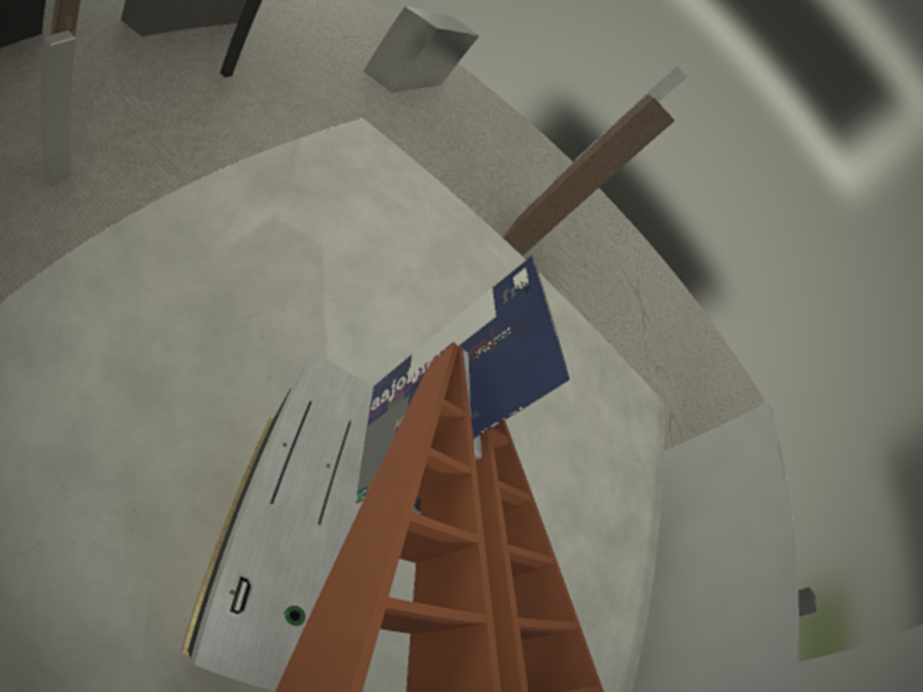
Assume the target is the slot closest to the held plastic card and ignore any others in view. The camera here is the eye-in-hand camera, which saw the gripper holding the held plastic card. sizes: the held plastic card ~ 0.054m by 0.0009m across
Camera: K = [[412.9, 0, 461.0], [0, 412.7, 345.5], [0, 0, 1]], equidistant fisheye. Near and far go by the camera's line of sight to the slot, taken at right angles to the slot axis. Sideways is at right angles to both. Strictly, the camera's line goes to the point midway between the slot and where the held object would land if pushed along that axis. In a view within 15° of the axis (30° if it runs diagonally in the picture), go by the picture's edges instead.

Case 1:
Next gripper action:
Swing the held plastic card's rear end 5° toward the top of the picture and 7° toward the viewer, pivoting on its tip. Twist it 5° clockwise, as seen from its rear end. Then push it straight in.
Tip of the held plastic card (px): (365, 439)
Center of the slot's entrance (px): (335, 469)
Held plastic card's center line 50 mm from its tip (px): (456, 373)
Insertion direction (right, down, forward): [-0.59, 0.57, 0.58]
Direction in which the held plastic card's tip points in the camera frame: [-0.70, 0.54, 0.47]
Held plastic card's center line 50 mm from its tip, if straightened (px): (438, 369)
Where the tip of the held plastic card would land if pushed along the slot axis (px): (335, 468)
